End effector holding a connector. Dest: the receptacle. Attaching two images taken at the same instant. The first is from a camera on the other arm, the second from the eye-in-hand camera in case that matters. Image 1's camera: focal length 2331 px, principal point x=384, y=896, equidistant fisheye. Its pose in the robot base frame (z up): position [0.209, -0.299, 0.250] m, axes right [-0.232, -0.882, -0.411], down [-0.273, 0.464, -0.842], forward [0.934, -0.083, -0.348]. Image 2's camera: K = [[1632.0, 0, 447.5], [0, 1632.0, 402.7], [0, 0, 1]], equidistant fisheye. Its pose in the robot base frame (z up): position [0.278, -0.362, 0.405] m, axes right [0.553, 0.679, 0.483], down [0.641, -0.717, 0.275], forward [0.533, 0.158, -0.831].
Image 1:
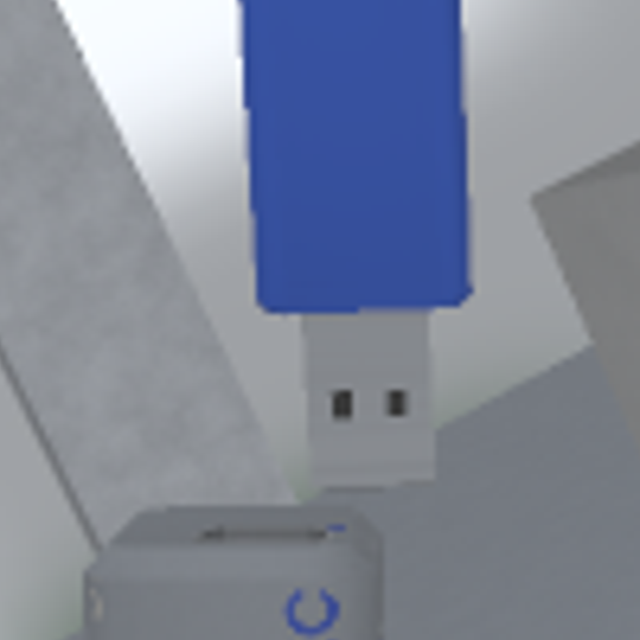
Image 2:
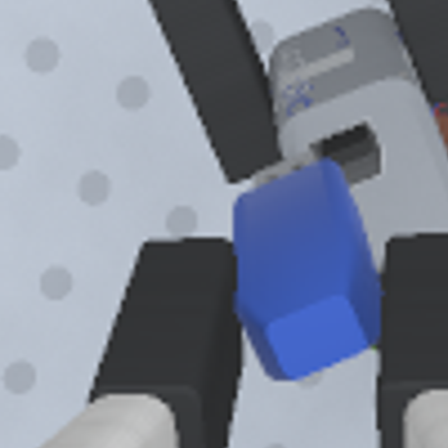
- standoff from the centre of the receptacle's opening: 4.2 mm
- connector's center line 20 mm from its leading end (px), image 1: x=359, y=174
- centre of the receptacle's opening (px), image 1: x=262, y=534
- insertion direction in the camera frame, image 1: [0.00, 0.96, 0.28]
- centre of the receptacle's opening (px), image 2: x=349, y=157
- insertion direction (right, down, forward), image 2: [-0.15, -0.55, 0.82]
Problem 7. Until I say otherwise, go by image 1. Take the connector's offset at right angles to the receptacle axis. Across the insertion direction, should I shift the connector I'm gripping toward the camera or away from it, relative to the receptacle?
I should shift it away from the camera.
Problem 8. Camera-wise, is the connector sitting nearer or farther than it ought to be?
nearer
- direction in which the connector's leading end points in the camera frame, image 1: [0.05, 0.89, 0.45]
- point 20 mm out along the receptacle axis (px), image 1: x=259, y=234
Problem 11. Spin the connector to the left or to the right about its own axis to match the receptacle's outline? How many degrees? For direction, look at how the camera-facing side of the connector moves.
left, 0.4 deg
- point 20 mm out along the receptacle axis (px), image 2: x=366, y=229
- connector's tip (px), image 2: x=294, y=186
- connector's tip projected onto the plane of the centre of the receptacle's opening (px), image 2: x=291, y=172
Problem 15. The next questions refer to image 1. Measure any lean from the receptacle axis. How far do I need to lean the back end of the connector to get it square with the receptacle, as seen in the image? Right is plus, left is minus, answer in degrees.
2.7°
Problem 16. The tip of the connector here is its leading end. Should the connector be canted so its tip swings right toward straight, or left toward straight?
Left
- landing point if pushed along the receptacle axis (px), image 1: x=374, y=536
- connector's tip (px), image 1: x=374, y=473
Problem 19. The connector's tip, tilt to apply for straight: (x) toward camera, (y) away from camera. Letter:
x
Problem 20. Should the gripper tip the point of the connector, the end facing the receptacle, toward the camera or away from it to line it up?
Toward the camera
